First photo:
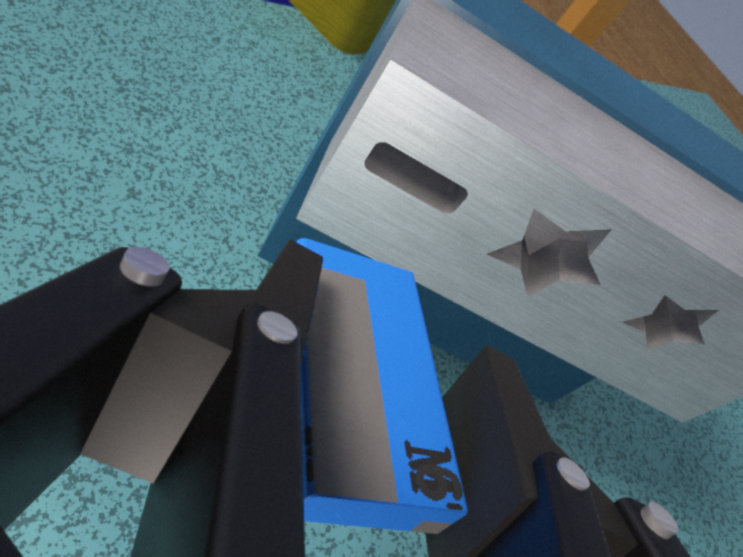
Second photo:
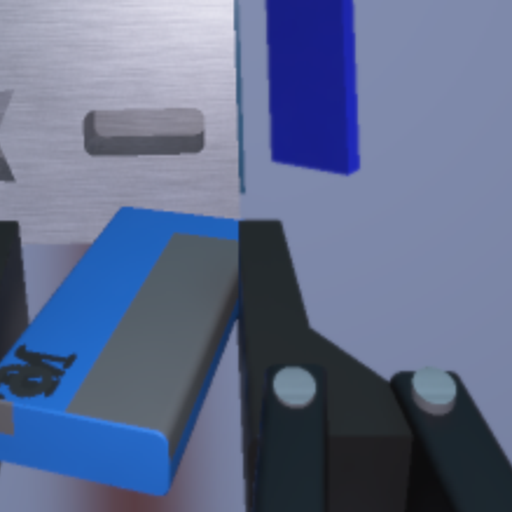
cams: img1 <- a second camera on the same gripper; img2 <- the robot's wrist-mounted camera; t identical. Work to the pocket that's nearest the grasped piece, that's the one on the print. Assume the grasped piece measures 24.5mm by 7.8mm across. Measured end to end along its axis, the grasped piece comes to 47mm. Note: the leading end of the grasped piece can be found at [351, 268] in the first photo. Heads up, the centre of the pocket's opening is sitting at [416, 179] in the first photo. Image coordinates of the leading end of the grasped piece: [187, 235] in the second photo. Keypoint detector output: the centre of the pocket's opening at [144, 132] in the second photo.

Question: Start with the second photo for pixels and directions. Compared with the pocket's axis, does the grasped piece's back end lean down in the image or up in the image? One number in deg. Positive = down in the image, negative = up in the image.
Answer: 9
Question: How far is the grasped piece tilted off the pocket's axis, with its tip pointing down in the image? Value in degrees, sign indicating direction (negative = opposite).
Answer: -9
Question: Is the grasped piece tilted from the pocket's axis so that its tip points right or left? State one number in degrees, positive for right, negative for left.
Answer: 16
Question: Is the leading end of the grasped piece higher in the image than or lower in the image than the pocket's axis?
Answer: Lower
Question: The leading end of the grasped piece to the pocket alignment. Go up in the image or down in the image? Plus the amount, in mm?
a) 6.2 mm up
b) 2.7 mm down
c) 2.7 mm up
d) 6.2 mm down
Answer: a
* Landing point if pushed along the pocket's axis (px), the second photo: [192, 161]
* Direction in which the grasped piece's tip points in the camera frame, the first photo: [-0.12, -0.72, 0.69]
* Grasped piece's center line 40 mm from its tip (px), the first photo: [377, 470]
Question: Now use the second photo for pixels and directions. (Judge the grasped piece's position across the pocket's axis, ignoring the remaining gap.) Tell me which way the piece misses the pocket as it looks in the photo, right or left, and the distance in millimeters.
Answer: Right, 10.7 millimeters
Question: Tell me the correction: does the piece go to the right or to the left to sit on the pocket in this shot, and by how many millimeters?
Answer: To the left, 10.7 millimeters
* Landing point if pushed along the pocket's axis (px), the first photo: [392, 139]
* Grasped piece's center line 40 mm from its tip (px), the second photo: [89, 405]
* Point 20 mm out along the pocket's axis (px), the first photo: [402, 231]
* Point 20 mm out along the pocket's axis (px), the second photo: [136, 157]
